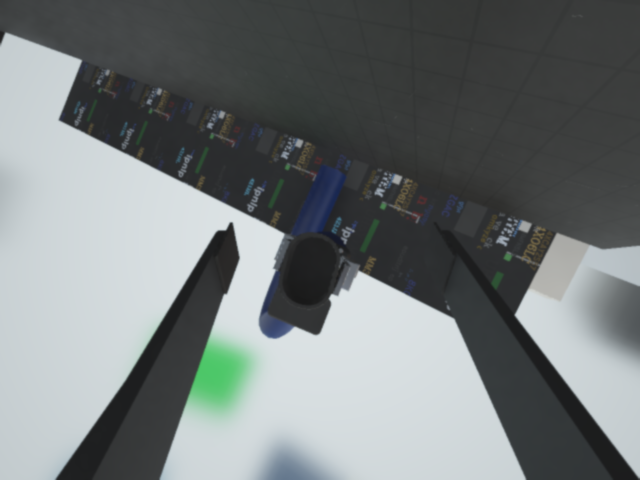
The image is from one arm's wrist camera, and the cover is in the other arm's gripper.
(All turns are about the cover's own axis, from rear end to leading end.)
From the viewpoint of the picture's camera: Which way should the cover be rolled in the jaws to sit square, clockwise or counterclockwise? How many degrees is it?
clockwise, 8.0°

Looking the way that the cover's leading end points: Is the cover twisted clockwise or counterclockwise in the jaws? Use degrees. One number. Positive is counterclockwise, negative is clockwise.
-8.0

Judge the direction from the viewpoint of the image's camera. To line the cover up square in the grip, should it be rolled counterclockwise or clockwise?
clockwise

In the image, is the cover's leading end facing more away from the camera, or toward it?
toward
